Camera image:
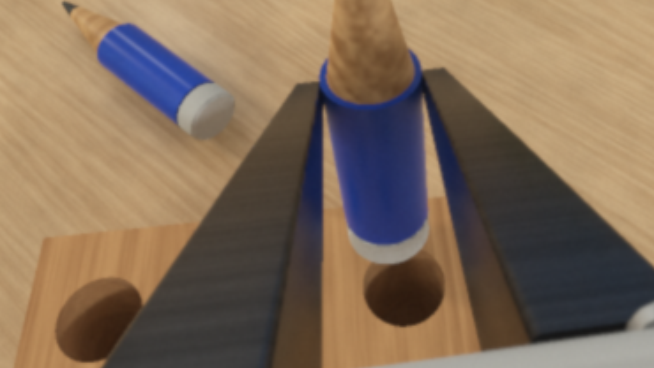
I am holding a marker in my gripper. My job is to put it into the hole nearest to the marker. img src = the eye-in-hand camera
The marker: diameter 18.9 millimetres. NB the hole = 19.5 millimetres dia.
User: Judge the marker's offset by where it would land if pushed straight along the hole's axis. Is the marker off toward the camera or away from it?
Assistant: away
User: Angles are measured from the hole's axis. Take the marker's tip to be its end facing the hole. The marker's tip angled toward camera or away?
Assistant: toward
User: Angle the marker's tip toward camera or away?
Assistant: away
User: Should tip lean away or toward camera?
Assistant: away
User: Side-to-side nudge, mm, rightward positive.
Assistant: 2.3 mm
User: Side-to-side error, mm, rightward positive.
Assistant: -2.3 mm
